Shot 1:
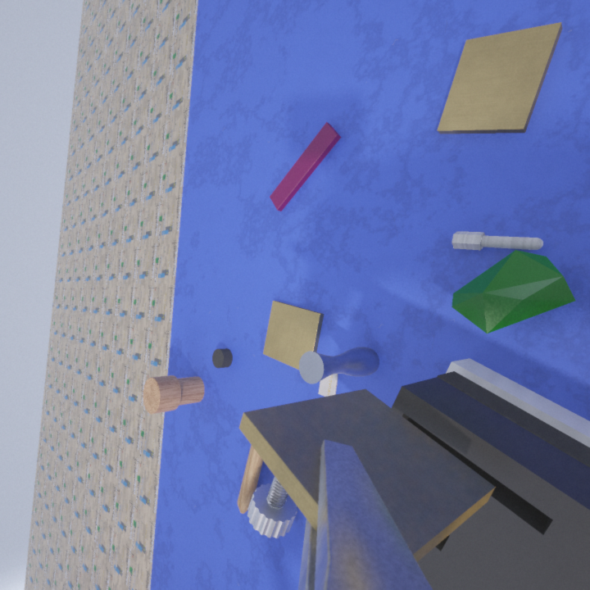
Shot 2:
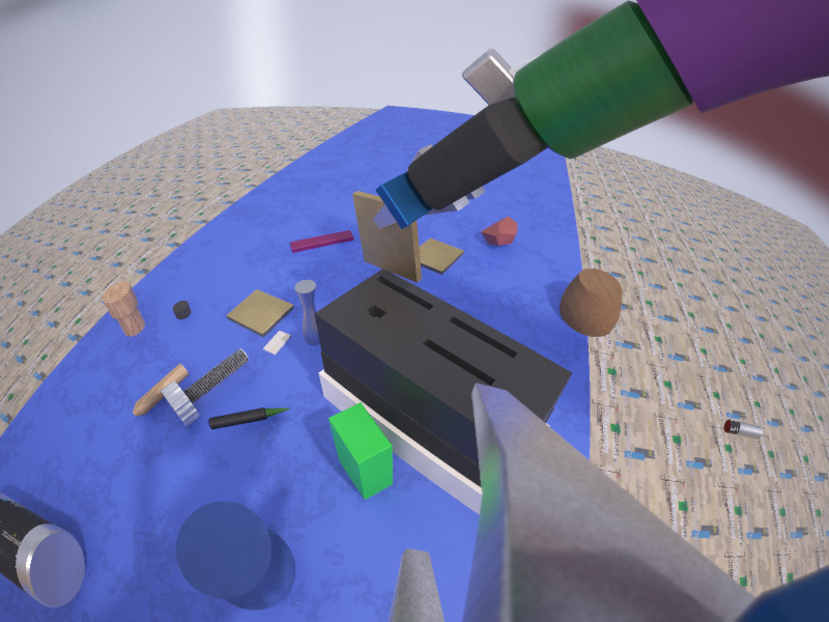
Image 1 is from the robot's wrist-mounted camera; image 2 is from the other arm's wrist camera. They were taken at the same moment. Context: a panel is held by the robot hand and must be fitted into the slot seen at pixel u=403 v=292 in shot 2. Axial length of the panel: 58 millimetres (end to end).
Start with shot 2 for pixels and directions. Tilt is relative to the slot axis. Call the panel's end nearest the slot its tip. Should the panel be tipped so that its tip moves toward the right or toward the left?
Its tip should move toward the left.
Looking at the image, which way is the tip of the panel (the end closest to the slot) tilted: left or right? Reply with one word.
right
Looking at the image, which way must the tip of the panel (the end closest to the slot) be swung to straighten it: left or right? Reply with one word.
left
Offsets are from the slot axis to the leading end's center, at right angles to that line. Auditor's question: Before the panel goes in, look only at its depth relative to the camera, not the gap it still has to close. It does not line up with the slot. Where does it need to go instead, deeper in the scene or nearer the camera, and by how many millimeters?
Nearer the camera, 12.2 mm
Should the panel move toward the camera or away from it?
toward
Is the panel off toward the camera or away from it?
away
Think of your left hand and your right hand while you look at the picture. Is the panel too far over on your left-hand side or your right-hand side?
It's too far over on the left-hand side.
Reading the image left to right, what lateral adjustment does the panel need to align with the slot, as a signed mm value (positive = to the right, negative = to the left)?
+9.0 mm
